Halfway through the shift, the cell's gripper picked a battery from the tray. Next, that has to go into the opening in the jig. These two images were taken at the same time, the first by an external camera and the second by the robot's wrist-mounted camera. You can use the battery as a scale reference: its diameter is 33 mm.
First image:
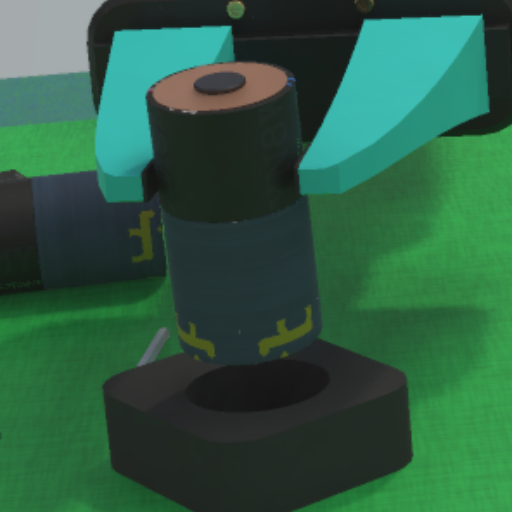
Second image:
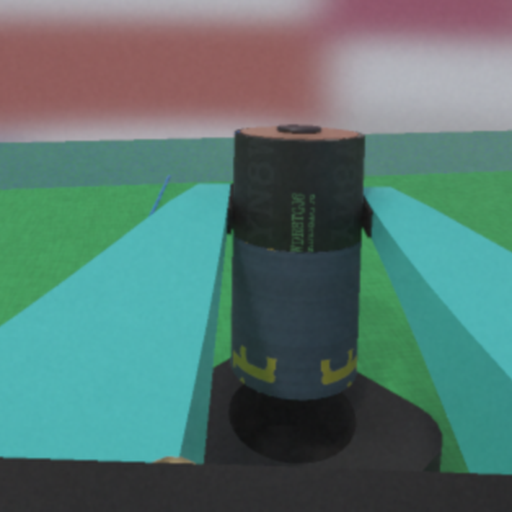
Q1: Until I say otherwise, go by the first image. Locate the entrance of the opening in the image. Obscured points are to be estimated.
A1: [257, 385]

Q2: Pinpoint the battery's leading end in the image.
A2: [251, 333]

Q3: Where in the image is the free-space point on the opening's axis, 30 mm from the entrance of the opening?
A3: [246, 262]

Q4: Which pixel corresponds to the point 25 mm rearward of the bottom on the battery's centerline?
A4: [238, 234]

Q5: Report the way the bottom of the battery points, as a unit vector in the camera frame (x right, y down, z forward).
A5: [0.07, 0.93, 0.35]

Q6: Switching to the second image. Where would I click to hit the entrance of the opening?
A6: [291, 412]

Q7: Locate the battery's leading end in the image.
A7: [292, 363]

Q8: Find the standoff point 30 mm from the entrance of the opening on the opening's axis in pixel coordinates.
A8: [295, 307]

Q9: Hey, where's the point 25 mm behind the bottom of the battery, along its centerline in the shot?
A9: [295, 270]

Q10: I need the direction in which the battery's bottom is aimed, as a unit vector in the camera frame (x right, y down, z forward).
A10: [-0.02, 1.00, 0.08]

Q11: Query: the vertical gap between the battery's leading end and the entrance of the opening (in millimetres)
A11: 13

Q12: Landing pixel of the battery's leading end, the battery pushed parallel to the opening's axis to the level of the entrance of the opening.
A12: [291, 407]

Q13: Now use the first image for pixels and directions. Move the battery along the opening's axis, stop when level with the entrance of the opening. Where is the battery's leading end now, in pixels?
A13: [256, 387]

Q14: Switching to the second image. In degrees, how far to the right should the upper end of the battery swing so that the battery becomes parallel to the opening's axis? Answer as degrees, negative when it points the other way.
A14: 0

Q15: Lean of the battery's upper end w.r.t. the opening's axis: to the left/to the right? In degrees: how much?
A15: 0 deg

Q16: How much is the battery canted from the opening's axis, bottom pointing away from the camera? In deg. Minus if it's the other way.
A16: -6

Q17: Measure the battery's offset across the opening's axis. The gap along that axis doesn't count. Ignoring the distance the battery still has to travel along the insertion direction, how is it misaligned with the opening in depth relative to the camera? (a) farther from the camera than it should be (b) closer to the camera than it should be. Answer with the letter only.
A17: a

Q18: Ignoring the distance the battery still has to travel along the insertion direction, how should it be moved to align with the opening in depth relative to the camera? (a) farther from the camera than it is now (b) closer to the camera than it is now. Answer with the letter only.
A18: b
